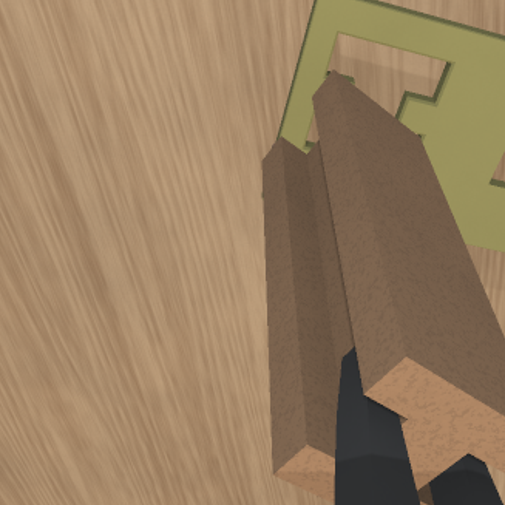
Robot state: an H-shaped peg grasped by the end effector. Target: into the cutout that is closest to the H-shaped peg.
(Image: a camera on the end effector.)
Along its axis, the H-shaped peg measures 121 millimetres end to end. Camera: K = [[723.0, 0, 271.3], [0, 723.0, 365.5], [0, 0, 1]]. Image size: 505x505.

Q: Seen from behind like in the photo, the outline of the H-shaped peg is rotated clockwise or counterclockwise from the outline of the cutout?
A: clockwise
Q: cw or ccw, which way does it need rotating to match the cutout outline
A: ccw
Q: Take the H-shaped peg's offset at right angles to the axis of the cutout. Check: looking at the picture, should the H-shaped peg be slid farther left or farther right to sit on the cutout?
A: Farther right
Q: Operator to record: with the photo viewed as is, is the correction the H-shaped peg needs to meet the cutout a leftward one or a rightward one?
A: Rightward
